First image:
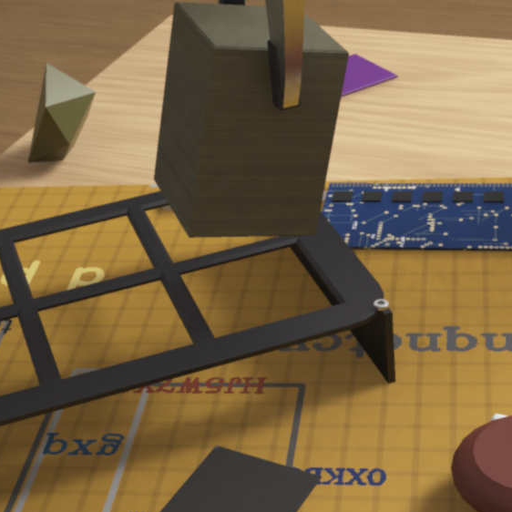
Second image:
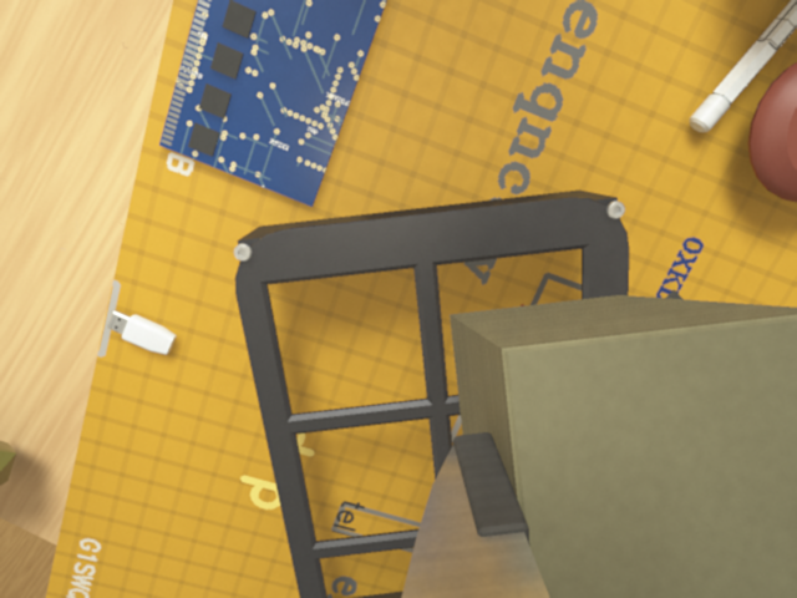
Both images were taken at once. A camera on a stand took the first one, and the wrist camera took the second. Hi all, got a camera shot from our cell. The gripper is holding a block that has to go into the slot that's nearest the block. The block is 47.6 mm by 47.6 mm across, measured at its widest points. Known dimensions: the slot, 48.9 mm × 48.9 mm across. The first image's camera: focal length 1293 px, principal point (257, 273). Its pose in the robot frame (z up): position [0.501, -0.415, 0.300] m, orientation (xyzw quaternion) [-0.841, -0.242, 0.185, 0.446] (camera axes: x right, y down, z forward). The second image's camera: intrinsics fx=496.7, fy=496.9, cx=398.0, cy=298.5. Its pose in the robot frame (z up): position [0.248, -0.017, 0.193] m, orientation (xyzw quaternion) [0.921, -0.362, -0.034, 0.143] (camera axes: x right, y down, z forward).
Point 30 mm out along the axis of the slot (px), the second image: (541, 363)
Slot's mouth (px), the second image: (514, 327)
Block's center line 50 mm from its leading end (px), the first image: (251, 78)
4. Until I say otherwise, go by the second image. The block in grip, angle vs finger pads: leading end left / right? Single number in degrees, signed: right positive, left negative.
0
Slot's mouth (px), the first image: (257, 285)
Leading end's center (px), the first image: (232, 208)
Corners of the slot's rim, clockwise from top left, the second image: (437, 266), (584, 249), (584, 383), (449, 398)
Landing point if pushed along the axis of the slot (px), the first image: (242, 287)
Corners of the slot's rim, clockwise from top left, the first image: (178, 270), (295, 240), (340, 301), (214, 335)
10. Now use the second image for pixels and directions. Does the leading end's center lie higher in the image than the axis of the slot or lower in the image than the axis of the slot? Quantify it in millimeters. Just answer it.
Lower, 5.8 mm
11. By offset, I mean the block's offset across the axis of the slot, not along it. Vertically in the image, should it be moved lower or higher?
Higher
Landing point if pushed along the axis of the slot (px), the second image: (510, 342)
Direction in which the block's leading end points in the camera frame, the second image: [-0.01, -0.04, 1.00]
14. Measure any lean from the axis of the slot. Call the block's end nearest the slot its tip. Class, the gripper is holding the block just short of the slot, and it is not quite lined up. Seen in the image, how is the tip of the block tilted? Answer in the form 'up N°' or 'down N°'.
down 15°
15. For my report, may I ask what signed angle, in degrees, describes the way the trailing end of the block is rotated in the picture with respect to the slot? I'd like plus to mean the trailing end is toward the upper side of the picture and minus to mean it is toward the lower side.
+15°
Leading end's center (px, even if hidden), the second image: (542, 389)
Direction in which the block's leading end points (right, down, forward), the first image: [-0.14, 0.88, 0.45]
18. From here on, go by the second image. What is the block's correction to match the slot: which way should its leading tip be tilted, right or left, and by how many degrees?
Left, 2 degrees
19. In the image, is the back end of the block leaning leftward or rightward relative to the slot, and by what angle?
Leftward, 2°
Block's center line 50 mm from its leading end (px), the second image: (625, 450)
